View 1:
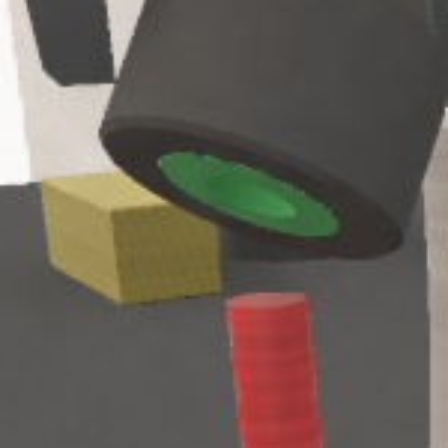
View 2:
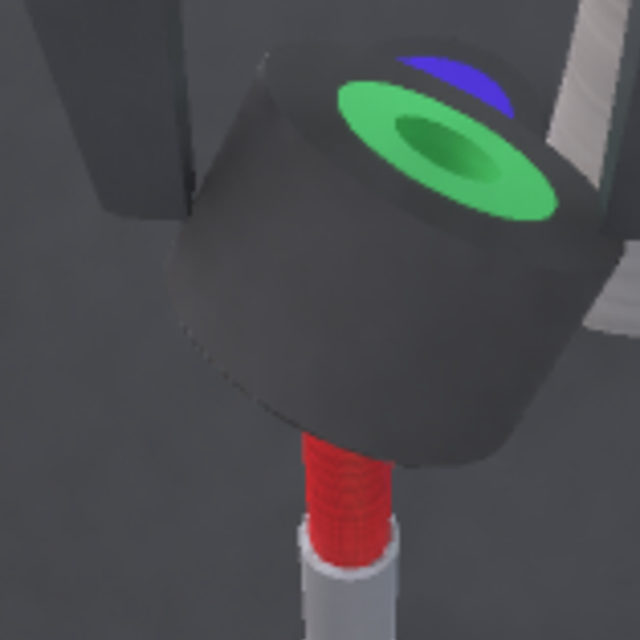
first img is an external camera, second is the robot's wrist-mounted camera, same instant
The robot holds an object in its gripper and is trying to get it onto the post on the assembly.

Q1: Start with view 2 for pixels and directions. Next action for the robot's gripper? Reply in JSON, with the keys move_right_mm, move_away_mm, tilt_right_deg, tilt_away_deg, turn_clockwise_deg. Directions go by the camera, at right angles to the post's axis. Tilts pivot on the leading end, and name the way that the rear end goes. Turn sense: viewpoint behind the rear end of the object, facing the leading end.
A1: {"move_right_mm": 0.7, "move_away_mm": 1.4, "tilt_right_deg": -26, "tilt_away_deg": -23, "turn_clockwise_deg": 0}
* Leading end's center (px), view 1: [250, 197]
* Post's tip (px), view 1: [266, 299]
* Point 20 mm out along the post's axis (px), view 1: [246, 103]
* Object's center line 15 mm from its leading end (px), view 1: [295, 63]
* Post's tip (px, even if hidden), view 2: [348, 402]
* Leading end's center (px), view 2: [339, 343]
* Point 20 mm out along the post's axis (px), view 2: [348, 261]
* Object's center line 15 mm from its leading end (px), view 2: [421, 195]
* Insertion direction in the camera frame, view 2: [-0.08, 0.70, 0.71]
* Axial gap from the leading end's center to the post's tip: 10.9 mm
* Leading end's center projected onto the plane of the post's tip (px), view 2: [340, 416]
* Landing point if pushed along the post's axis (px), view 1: [261, 303]
